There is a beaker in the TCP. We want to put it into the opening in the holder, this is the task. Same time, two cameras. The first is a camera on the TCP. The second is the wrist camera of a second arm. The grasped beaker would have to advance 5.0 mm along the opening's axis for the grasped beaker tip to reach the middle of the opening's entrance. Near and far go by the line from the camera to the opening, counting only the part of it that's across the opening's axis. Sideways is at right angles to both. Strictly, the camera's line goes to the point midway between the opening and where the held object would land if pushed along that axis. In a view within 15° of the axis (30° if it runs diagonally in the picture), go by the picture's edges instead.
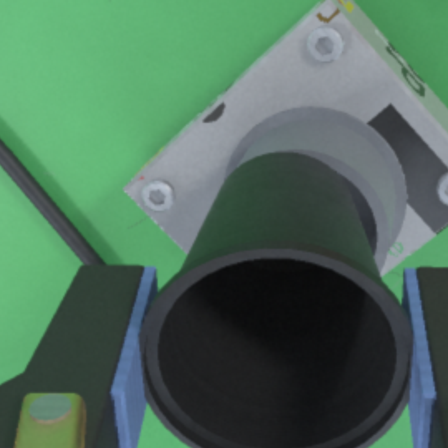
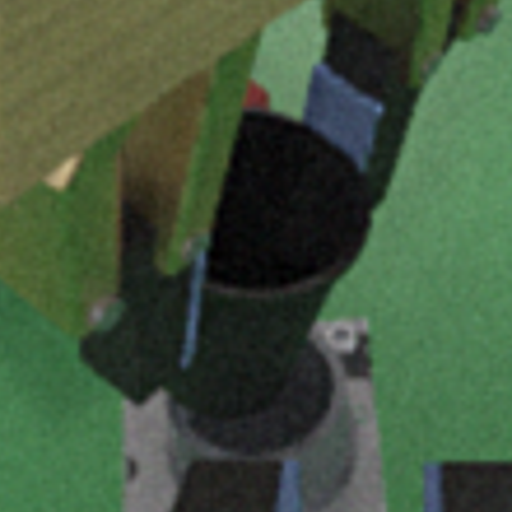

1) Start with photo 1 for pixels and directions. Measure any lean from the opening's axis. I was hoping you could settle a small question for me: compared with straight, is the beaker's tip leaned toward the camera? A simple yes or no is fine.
Yes
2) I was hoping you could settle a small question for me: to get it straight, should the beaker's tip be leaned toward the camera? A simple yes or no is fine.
No
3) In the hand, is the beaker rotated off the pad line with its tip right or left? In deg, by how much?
0°
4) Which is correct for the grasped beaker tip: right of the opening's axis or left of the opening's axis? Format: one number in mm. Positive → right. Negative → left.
-3.6
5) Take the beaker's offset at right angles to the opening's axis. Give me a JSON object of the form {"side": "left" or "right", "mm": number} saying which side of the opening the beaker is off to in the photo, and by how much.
{"side": "left", "mm": 3.6}
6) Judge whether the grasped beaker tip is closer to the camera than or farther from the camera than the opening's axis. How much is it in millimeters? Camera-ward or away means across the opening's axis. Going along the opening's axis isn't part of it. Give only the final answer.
4.5 mm closer
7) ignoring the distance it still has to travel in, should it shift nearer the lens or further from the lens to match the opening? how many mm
further from the lens, 4.5 mm
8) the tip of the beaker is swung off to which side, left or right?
left
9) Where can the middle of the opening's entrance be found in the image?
(299, 234)
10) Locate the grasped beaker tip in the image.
(284, 215)
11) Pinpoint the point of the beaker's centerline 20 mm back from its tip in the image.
(281, 280)
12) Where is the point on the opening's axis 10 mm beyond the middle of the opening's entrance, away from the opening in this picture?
(290, 258)
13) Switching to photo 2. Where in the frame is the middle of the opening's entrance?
(255, 386)
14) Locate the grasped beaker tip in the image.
(221, 360)
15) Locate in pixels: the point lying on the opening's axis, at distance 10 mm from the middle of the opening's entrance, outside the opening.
(250, 353)
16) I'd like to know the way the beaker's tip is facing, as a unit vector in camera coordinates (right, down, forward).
[-0.19, 0.51, 0.84]
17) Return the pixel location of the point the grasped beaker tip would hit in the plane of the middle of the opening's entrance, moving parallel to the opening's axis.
(223, 376)
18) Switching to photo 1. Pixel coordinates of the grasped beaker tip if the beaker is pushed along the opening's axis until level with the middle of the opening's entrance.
(289, 204)
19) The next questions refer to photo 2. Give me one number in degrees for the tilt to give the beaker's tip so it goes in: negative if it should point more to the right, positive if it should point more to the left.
-10°
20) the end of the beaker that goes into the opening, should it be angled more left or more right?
right
